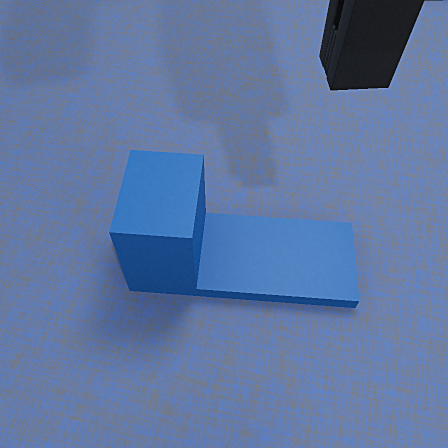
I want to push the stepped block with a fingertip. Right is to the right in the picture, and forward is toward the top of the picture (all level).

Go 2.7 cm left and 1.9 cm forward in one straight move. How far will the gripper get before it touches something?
All the way
